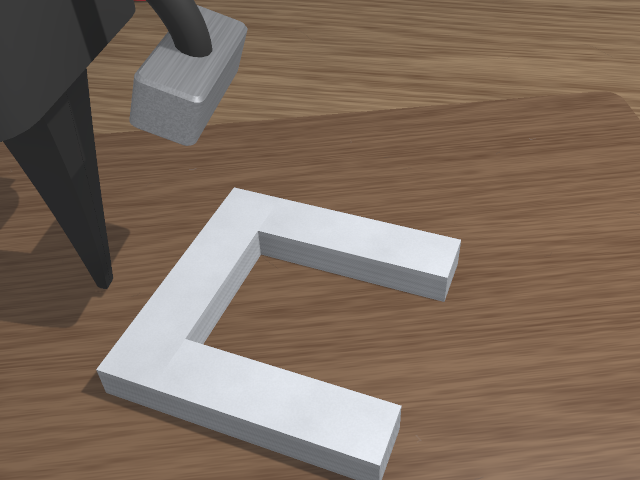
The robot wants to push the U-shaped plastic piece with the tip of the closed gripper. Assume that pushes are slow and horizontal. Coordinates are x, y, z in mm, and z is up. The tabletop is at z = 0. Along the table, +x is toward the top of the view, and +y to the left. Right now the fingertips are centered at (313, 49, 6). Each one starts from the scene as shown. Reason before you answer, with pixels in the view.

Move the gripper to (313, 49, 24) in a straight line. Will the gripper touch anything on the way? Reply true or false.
Path of the gripper's tip: (106, 284) to (97, 260)
Height above the table: 6 mm to 24 mm
Nothing is in the way.
Answer: false

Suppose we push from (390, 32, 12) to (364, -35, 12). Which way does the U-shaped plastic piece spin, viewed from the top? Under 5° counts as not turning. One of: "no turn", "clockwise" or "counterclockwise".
Center of mass: (272, 305)
Path: (163, 181) to (272, 207)
Looking along the push, its line passes 64 mm left of the center of mass.
Pushing on the left turns it clockwise.
Answer: clockwise

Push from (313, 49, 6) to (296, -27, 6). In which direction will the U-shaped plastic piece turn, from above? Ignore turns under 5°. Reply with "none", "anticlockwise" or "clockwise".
Center of mass: (272, 305)
Path: (106, 284) to (252, 305)
The line of the push goes through the center of mass.
That leaves almost no lever to turn it.
Answer: none

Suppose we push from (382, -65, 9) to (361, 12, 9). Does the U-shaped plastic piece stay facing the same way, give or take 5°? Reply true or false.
Center of mass: (272, 305)
Path: (327, 189) to (190, 216)
Looking along the push, its line passes 78 mm right of the center of mass.
Pushing on the right turns it counterclockwise.
Answer: false

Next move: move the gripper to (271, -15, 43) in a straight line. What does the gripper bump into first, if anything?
Path of the gripper's tip: (106, 284) to (209, 293)
Height above the table: 6 mm to 43 mm
Nothing is in the way.
Answer: Nothing

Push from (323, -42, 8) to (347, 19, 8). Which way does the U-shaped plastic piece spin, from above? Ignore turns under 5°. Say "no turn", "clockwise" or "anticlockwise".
Center of mass: (272, 305)
Path: (282, 263) to (175, 235)
Looking along the push, its line passes 29 mm right of the center of mass.
Pushing on the right turns it counterclockwise.
Answer: anticlockwise

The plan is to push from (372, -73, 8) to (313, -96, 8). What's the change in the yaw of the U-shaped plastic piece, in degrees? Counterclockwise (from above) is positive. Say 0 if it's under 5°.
Center of mass: (272, 305)
Path: (341, 201) to (388, 274)
Looking along the push, its line passes 62 mm left of the center of mass.
Pushing on the left turns it clockwise.
Answer: -20

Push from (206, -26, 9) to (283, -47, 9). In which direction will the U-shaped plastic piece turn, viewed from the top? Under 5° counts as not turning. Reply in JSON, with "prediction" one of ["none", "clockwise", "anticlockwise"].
Center of mass: (272, 305)
Path: (232, 471) to (290, 320)
Looking along the push, its line passes 12 mm right of the center of mass.
Pushing on the right turns it counterclockwise.
Answer: {"prediction": "anticlockwise"}
